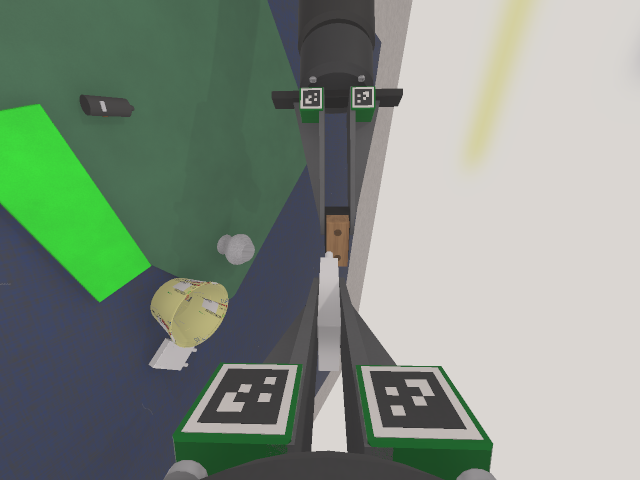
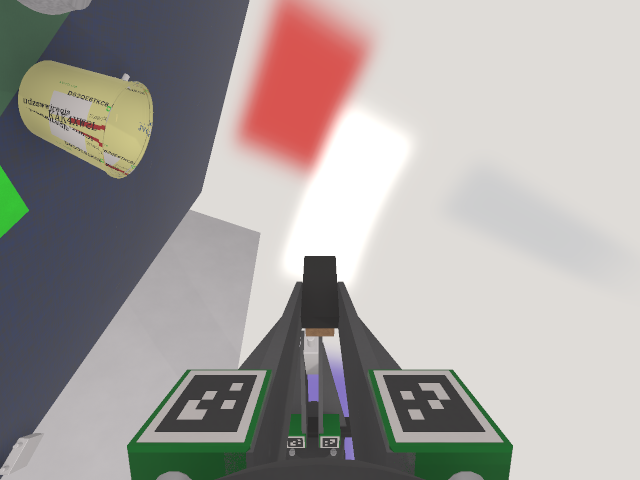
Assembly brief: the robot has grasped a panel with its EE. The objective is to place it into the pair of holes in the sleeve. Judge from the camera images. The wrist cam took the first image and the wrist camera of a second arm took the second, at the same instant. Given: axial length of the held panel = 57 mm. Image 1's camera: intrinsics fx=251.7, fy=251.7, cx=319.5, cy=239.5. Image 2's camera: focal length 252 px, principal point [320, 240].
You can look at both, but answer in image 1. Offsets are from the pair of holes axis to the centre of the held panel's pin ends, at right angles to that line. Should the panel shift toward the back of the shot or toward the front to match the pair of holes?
Toward the front
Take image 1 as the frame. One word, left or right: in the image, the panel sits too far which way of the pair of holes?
left
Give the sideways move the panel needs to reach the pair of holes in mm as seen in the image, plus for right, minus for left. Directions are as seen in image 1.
+6.0 mm
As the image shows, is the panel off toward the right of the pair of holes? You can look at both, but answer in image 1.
No
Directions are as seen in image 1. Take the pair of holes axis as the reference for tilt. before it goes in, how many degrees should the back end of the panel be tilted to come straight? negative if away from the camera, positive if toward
+2°
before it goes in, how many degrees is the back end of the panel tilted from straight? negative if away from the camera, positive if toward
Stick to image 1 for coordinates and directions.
-2°
